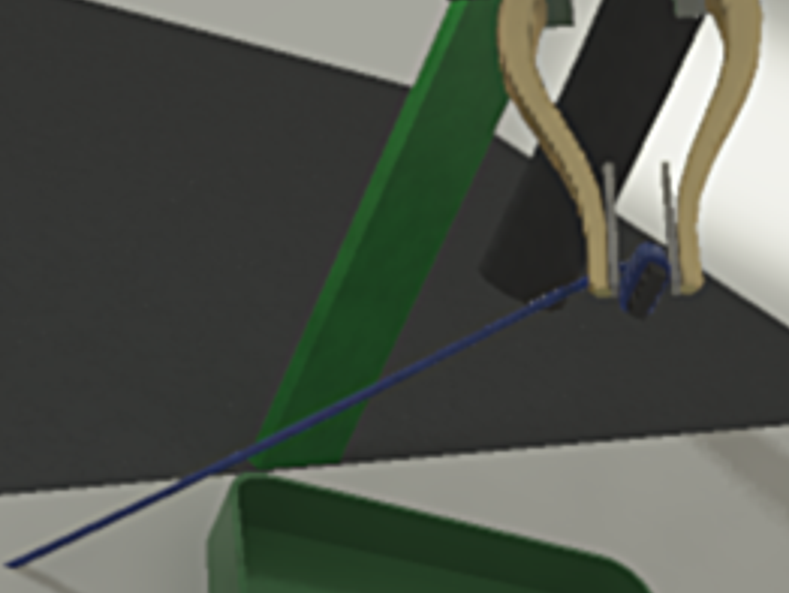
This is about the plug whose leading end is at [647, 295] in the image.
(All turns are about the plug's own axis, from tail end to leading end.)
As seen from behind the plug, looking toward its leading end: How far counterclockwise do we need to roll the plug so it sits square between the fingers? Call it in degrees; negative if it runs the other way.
-30
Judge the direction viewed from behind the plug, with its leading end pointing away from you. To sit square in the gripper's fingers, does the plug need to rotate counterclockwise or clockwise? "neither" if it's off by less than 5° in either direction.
clockwise
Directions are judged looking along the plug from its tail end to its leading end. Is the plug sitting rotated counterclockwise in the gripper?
yes
